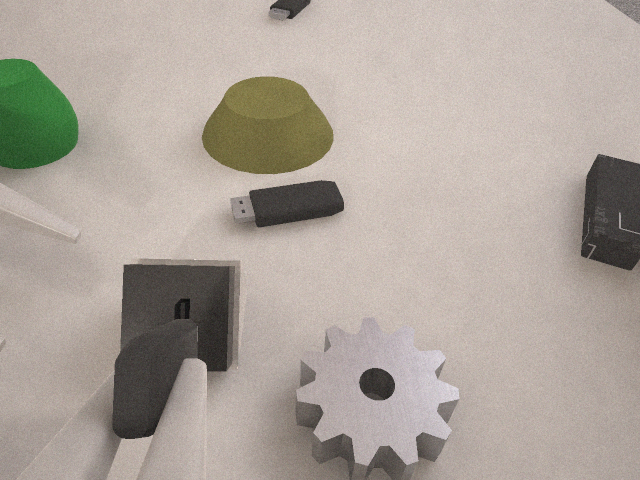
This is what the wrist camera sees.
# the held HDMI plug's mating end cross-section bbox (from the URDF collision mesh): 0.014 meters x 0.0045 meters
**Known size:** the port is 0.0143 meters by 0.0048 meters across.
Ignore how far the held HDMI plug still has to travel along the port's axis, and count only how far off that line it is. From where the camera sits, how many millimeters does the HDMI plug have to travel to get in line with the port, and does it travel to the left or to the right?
6 mm, to the left
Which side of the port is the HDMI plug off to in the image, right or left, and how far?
Right, 6 mm
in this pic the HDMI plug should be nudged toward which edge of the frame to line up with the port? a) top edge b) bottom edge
a
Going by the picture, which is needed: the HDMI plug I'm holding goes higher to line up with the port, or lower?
higher
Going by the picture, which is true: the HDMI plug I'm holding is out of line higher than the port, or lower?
lower
